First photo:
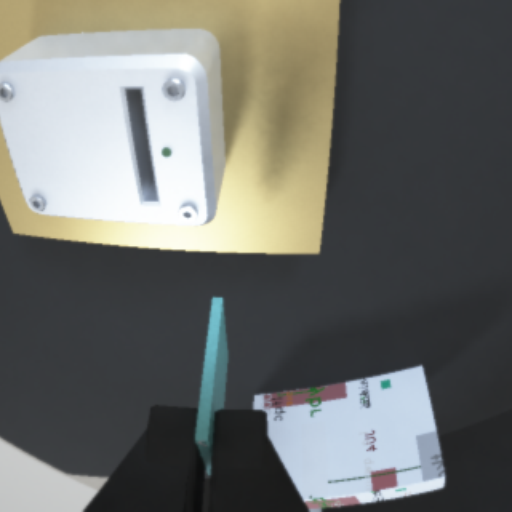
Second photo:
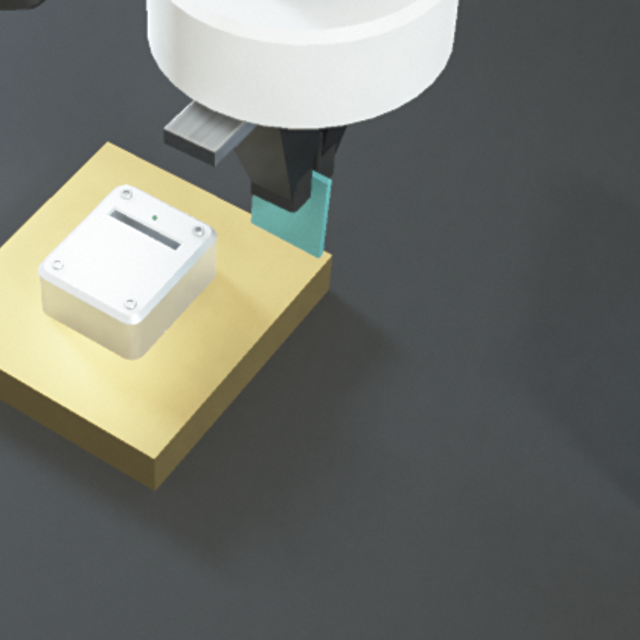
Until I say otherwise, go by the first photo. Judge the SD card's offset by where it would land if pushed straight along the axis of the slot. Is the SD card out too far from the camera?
Yes
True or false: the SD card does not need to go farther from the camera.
True
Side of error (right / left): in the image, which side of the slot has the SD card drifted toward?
Right
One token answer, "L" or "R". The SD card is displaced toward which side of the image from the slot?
R
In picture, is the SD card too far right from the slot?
Yes
